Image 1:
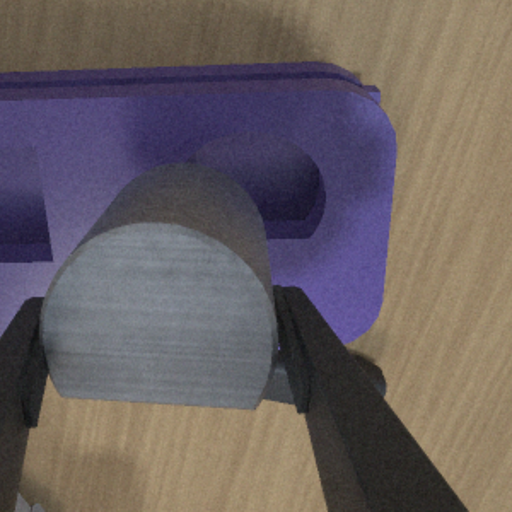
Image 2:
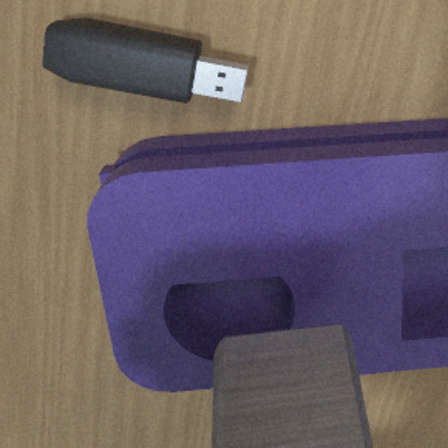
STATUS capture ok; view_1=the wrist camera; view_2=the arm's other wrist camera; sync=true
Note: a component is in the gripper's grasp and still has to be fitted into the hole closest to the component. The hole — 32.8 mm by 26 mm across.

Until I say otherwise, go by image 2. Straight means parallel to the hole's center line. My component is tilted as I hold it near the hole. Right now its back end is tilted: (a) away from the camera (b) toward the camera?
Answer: a
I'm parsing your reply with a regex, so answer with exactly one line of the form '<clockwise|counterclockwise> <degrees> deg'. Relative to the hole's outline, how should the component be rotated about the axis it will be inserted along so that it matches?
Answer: counterclockwise 2.0 deg
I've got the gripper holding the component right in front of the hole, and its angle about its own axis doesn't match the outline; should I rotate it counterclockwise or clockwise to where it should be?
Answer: Rotate it 2.0° counterclockwise.
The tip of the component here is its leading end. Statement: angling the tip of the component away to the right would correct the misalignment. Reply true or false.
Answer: true
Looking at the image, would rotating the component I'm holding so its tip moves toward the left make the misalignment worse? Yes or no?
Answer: Yes
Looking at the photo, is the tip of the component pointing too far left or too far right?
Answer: It's pointing too far left.
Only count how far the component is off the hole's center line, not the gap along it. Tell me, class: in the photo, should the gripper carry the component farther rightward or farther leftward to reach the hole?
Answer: It should carry it farther leftward.
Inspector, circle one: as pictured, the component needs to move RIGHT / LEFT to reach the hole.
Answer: Left
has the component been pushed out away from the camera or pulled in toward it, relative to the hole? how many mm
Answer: pulled in toward the camera, 1.8 mm
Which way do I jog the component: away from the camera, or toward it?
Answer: away
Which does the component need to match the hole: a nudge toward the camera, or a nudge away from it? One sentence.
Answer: It needs a nudge away from the camera.
